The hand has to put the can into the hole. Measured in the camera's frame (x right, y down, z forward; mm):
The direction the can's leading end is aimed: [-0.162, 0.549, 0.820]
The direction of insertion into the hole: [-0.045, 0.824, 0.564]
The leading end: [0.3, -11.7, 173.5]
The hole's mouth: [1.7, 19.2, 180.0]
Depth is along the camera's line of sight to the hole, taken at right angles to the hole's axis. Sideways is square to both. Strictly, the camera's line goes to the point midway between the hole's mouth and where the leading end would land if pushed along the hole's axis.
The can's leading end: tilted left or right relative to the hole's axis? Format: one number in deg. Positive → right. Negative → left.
-7.8

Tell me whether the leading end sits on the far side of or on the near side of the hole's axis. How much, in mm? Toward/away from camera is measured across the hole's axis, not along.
far side, 12 mm

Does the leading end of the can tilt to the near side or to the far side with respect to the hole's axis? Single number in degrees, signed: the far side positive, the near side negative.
21.4

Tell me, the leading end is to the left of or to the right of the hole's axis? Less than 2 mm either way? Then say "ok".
left
